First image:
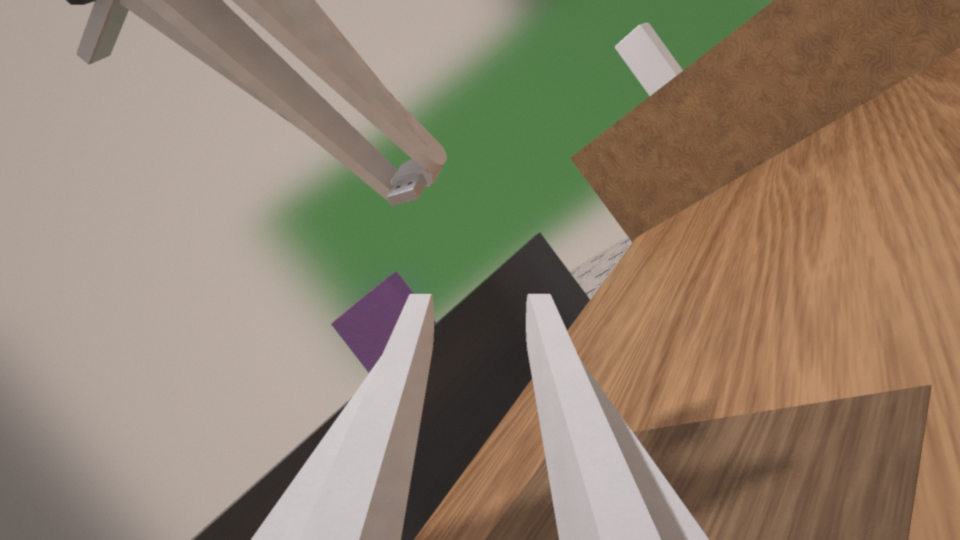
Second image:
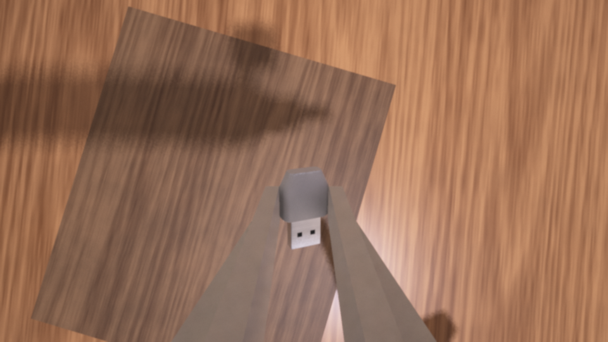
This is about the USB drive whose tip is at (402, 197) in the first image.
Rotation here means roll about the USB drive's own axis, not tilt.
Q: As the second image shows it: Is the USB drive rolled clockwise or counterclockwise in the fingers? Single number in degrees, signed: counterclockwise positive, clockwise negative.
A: +23
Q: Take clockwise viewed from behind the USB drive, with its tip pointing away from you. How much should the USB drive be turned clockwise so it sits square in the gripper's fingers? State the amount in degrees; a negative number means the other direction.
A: +23
